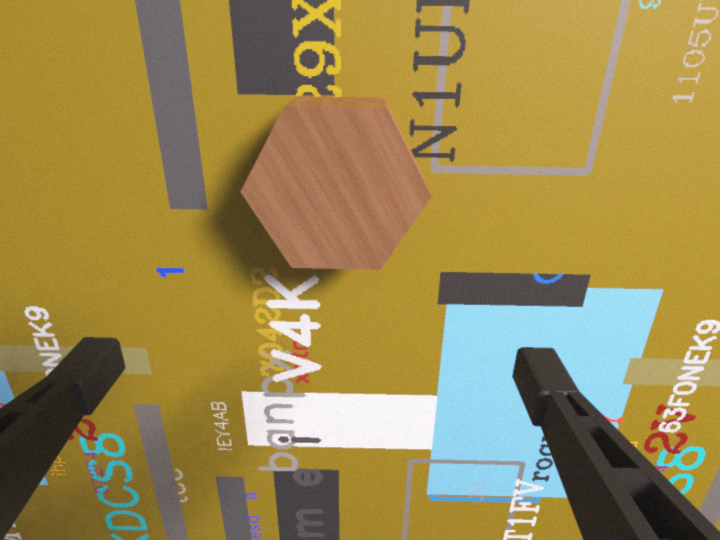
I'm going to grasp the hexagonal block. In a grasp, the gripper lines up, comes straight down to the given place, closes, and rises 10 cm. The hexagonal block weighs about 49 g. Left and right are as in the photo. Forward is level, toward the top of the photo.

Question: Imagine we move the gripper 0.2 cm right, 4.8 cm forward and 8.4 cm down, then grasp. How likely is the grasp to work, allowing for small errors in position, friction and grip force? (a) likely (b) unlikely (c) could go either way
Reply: b

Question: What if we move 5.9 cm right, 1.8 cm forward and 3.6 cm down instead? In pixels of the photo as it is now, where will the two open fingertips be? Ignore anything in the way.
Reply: (385, 223) and (706, 230)
